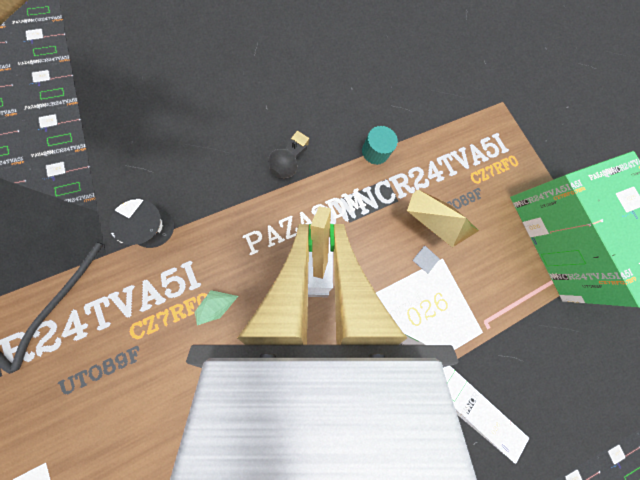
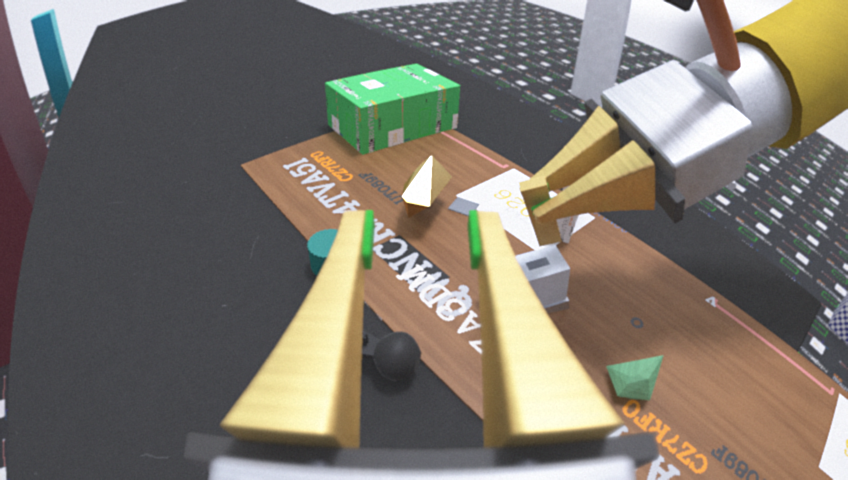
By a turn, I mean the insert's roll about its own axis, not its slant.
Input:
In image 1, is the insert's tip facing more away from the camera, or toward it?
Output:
Away
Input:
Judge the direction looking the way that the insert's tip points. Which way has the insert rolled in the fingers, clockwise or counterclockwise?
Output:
Clockwise
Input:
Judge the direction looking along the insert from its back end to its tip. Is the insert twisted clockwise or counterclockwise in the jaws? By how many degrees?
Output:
16° clockwise
